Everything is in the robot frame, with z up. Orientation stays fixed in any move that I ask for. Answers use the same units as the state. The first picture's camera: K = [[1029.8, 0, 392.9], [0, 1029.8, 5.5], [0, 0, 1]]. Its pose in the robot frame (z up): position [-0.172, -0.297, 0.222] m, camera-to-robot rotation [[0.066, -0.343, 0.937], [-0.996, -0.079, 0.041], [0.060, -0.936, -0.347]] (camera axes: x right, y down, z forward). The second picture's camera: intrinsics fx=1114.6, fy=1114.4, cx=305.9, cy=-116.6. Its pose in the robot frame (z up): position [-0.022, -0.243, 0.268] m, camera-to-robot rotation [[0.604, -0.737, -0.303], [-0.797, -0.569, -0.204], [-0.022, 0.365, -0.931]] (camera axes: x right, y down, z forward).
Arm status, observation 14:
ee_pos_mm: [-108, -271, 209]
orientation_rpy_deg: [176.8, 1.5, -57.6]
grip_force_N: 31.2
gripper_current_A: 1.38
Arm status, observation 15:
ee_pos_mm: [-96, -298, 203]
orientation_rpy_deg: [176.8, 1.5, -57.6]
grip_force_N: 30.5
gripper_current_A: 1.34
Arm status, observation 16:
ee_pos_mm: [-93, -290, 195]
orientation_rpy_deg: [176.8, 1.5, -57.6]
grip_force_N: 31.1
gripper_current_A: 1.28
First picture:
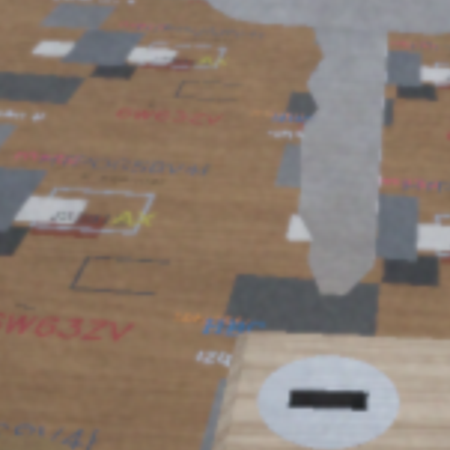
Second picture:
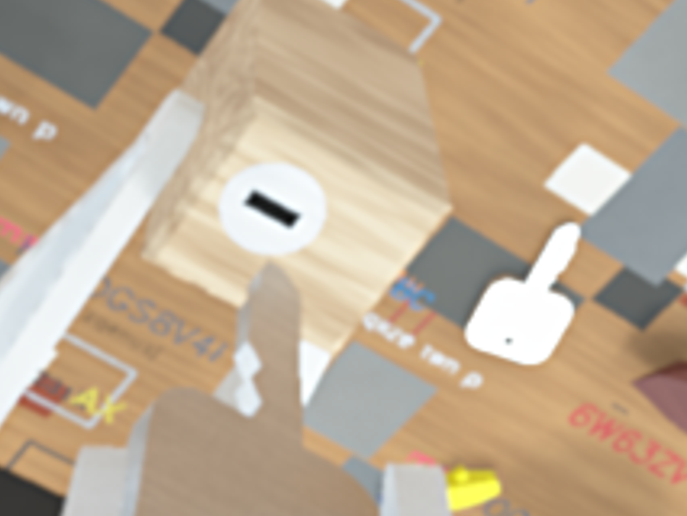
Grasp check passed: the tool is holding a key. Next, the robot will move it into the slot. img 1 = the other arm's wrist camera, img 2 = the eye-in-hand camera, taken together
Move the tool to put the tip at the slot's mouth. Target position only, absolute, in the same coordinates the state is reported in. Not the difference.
[-94, -290, 183]
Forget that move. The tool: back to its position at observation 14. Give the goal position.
[-108, -271, 209]
